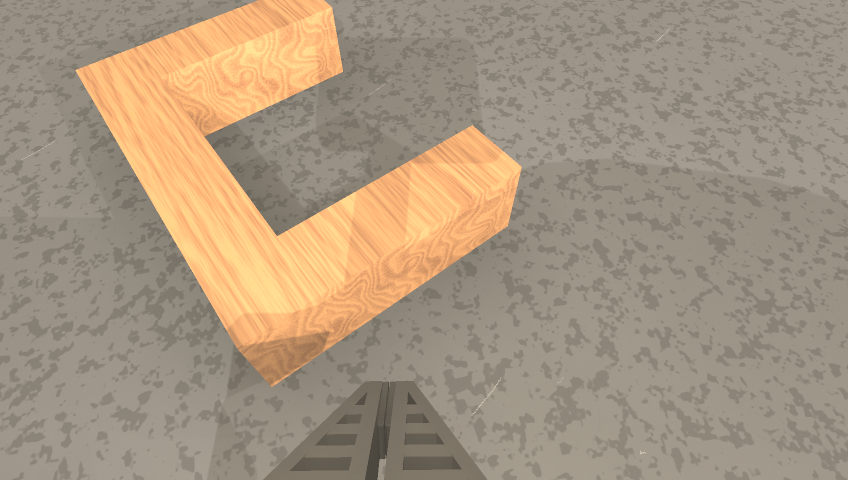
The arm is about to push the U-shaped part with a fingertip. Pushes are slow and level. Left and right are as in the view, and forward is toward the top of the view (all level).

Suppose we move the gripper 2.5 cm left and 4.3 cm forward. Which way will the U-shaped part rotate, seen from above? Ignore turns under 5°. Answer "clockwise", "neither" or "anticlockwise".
neither
